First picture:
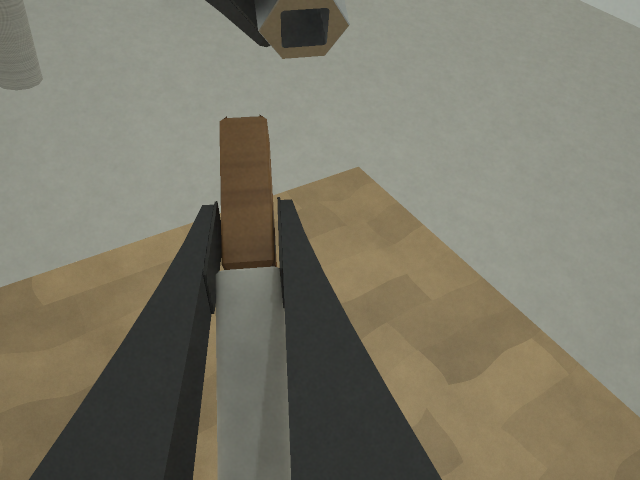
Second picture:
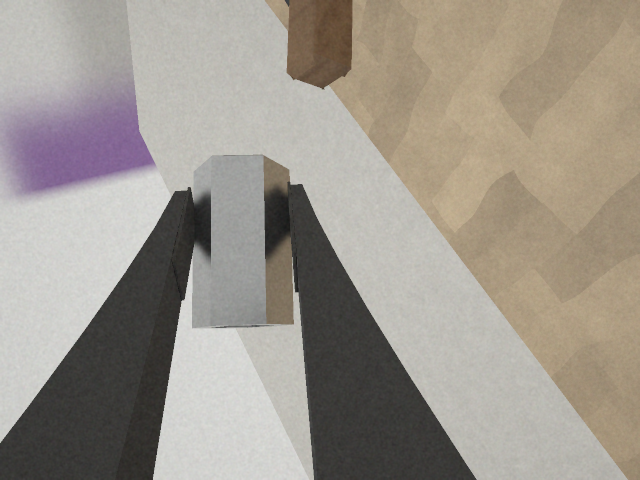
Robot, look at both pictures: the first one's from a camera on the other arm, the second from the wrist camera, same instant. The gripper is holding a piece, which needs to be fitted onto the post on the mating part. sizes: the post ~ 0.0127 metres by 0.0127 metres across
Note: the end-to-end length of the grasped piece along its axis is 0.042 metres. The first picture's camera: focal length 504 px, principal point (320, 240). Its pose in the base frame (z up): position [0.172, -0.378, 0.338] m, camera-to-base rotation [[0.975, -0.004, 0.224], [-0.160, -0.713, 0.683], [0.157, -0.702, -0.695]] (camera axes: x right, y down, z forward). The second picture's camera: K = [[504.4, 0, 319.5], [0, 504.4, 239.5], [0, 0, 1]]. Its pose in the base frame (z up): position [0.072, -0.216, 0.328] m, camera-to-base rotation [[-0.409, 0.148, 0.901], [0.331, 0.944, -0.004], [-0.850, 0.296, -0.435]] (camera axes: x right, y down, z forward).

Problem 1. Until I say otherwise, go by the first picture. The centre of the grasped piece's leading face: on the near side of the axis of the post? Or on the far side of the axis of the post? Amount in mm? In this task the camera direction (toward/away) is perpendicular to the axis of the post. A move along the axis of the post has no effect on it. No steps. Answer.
11.9 mm to the near side
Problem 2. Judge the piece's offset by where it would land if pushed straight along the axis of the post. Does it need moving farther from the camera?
Yes.
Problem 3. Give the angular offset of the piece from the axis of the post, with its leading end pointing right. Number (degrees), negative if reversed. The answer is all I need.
3
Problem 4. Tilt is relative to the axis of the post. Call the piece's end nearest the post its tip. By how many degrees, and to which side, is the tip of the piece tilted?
3° to the right
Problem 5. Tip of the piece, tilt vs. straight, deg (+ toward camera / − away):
2°
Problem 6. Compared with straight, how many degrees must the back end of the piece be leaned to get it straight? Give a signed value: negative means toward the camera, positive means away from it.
-2°
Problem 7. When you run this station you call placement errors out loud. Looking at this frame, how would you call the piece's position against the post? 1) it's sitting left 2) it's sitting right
2
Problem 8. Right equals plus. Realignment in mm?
-18.2 mm
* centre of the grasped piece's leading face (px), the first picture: (304, 28)
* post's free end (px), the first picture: (245, 126)
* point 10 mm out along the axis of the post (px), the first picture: (244, 96)
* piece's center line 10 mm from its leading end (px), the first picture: (300, 2)
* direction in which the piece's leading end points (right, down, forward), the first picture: [0.14, 0.91, -0.39]
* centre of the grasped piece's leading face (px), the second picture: (241, 169)
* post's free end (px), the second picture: (318, 77)
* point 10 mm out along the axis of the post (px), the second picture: (317, 113)
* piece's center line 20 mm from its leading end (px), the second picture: (242, 242)
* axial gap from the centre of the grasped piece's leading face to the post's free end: 22.6 mm
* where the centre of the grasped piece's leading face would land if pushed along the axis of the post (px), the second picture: (246, 91)
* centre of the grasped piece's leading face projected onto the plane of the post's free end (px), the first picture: (311, 96)
